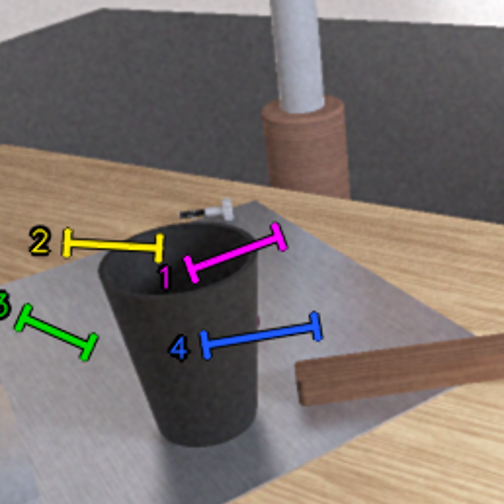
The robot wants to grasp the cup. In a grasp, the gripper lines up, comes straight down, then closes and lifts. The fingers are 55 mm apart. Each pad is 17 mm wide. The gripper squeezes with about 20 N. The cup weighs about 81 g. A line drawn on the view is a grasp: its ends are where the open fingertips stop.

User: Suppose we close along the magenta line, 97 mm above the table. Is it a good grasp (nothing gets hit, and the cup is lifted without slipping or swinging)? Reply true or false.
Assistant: true
